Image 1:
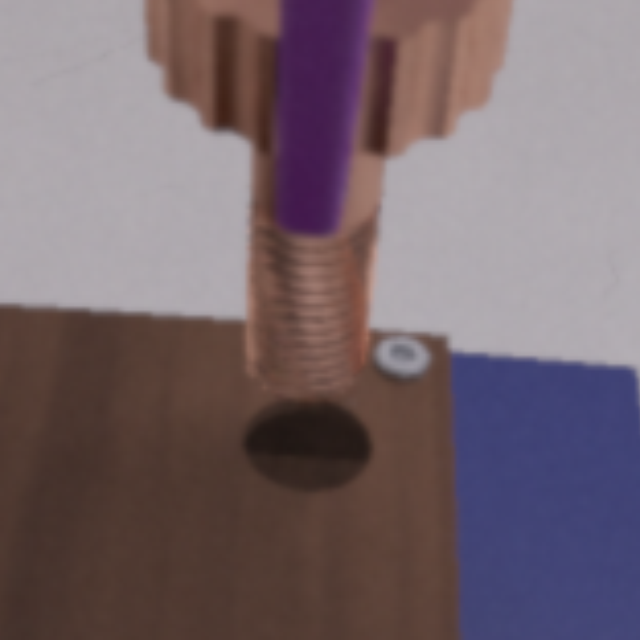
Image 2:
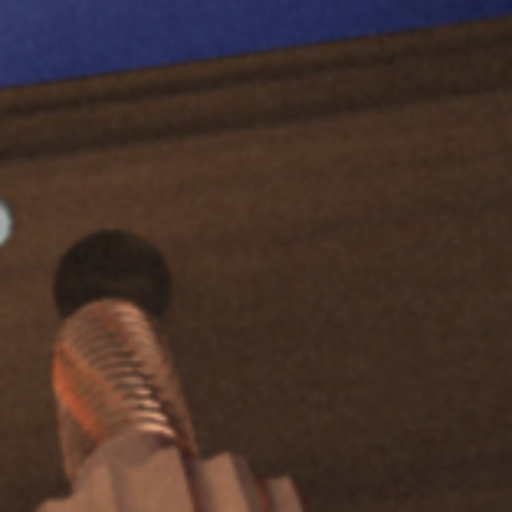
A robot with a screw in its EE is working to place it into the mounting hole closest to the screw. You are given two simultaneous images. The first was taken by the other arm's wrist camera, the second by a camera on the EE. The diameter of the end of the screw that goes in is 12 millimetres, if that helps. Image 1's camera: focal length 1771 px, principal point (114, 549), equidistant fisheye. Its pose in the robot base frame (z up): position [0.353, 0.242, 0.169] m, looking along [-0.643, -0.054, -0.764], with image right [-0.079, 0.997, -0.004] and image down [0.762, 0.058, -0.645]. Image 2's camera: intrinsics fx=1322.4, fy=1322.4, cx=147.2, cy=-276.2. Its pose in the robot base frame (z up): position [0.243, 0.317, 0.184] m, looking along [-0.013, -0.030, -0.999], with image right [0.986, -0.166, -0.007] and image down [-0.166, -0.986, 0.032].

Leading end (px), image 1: (305, 357)
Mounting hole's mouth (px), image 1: (307, 443)
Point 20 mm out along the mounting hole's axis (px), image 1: (323, 297)
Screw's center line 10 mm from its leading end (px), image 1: (309, 291)
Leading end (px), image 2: (108, 352)
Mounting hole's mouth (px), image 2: (113, 288)
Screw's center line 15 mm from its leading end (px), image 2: (126, 435)
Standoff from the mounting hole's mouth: 11.8 mm
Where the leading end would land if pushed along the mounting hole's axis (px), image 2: (112, 298)
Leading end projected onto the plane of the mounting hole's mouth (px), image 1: (296, 441)
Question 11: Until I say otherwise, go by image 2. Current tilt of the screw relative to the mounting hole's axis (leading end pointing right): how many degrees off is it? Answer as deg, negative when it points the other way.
-8.2
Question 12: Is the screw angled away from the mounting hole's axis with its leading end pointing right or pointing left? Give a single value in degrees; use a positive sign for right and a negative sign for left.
-8.2
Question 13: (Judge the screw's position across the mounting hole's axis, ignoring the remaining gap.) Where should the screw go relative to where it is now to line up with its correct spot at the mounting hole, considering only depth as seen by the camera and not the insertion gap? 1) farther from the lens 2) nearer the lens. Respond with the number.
2
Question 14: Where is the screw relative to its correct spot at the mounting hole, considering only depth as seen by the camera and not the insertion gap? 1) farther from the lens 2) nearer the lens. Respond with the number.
1
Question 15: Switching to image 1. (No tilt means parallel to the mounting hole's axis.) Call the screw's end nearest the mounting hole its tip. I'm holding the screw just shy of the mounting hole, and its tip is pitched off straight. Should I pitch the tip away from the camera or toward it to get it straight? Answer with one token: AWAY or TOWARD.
TOWARD
